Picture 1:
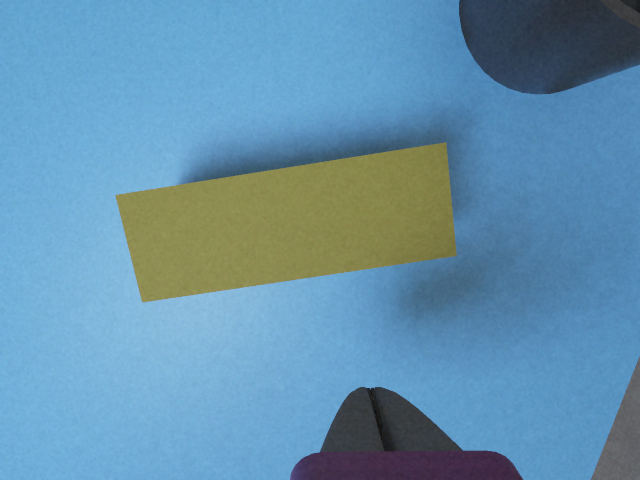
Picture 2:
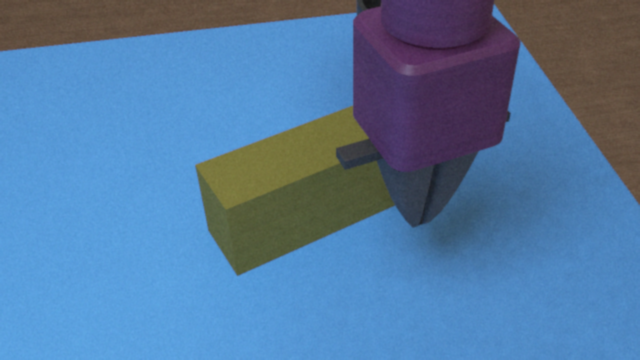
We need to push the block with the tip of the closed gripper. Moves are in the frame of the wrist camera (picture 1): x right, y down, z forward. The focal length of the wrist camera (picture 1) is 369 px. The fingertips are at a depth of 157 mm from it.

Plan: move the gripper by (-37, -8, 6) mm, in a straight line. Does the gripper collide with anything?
No
